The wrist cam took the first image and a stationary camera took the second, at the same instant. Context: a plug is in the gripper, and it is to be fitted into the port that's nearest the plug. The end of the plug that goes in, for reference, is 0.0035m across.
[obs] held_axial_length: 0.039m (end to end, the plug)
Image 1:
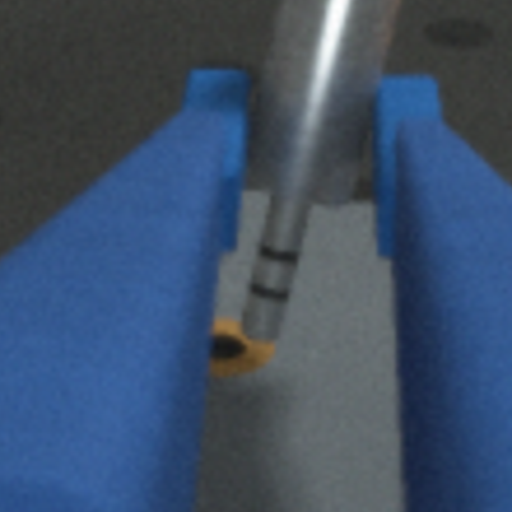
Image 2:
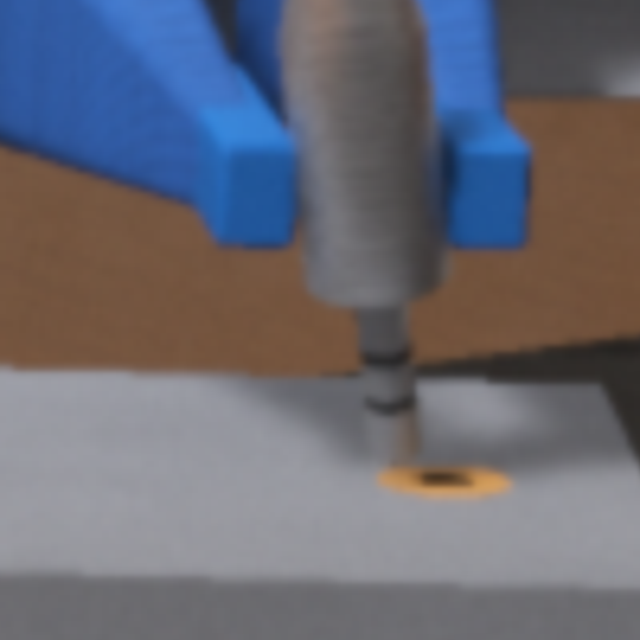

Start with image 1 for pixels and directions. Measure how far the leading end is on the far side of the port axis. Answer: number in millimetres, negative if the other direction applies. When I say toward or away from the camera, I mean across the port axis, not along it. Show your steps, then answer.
Image 1: leading end at (257, 338), port at (221, 347)
Image 2: leading end at (397, 456), port at (443, 481)
Let g be the gap along the axis, d the offset away from image 1's camera, and s the offset to the right in image 1
s ≈ 3.1 mm
In image 1 it looks 0.9 mm out along the axis: 0.83 g + 0.56 d - 0.01 s = 0.9
In image 2 it looks 1.5 mm out along the axis: 0.98 g - 0.21 d - 0.06 s = 1.5
Solving: g = 1.6 mm, d = -0.7 mm
Answer: -0.7
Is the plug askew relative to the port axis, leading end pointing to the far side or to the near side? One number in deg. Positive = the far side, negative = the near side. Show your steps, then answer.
If it were straight, the plug would be seen about 56° from end-on
It's seen about 72° from end-on
Its upper end leans 72 - 56 = 16° to the far side, so its leading end points to the near side
Answer: -16
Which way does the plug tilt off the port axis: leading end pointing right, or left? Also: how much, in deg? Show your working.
Leading end at (257, 338)
30 mm back along its center line: (337, 8)
If it were straight, that would be at (267, 27)
The difference has a component of 71.9 px right
At about 12.35 px/mm, that's 71.9 / 12.35 = 5.8 mm
Its upper end leans asin(5.8 / 30) = 11° that way, so its leading end points left
Answer: Left, 11°
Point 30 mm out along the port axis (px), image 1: (228, 39)
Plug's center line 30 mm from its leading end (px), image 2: (355, 56)
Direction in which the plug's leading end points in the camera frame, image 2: [0.10, 0.92, 0.39]
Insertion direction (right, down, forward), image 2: [-0.03, 0.99, 0.10]
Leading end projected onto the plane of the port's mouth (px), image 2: (396, 479)
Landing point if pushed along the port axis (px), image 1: (257, 352)
